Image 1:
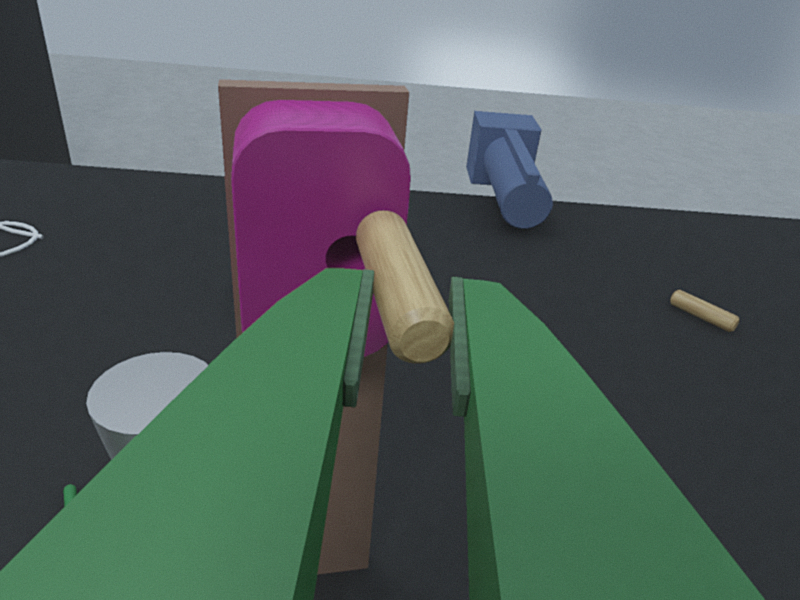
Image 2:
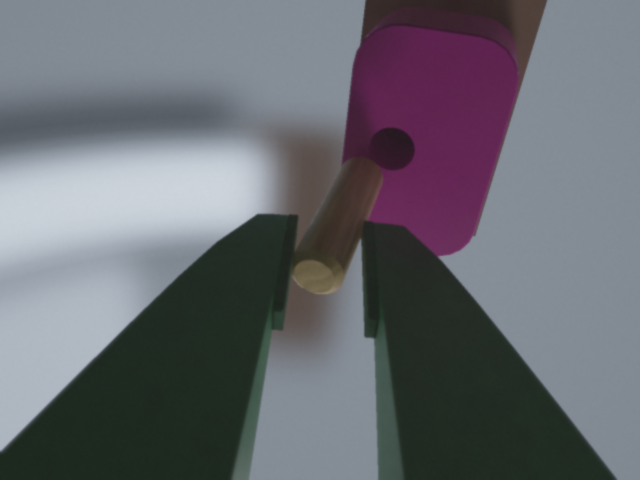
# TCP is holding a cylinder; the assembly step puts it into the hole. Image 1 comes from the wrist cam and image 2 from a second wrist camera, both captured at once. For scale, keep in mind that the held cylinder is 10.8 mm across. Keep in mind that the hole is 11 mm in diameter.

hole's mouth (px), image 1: (350, 257)
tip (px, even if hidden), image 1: (380, 231)
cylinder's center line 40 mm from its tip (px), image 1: (424, 339)
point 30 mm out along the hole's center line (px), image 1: (372, 340)
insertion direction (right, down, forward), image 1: [-0.19, -0.54, 0.82]
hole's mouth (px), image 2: (391, 149)
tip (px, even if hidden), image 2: (362, 174)
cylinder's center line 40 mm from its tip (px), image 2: (314, 275)
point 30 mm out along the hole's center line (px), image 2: (364, 211)
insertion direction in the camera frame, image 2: [0.28, -0.54, 0.79]
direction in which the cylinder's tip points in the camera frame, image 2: [0.28, -0.57, 0.77]
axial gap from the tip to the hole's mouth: 1.7 mm
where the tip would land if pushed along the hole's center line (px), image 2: (363, 170)
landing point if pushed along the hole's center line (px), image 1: (379, 228)
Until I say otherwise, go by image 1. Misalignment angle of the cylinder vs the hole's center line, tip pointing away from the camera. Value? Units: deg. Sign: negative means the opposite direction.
+2
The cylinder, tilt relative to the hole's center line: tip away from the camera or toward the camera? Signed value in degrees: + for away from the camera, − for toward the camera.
+2
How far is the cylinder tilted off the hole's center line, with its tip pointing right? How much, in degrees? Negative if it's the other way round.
-1
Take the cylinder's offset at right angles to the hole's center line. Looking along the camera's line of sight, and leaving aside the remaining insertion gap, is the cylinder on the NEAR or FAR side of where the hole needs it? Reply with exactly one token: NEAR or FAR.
NEAR
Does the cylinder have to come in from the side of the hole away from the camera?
No
